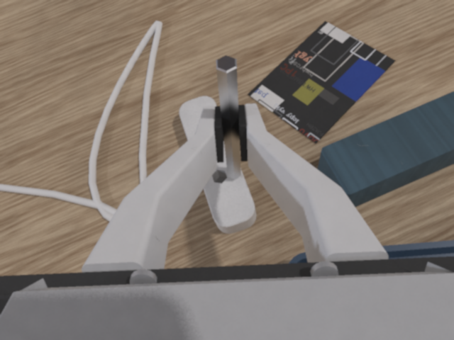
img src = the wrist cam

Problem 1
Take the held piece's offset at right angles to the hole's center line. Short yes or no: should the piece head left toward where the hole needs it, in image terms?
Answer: Yes
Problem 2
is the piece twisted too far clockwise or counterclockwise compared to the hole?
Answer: clockwise
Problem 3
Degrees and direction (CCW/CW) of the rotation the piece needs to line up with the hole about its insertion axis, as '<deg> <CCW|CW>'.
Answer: 16 CCW
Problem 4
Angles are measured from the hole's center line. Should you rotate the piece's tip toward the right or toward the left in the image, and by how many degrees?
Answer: Toward the right, 5°
